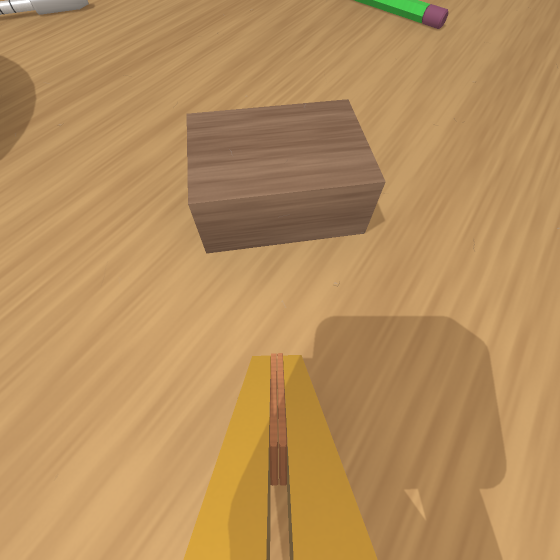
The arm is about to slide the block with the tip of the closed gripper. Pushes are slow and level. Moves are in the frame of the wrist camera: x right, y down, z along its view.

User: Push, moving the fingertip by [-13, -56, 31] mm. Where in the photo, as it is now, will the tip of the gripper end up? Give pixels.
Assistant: [244, 198]

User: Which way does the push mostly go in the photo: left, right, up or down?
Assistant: up

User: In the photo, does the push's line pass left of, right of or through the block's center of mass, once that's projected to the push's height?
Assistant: Left of it

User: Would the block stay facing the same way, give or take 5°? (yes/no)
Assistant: no
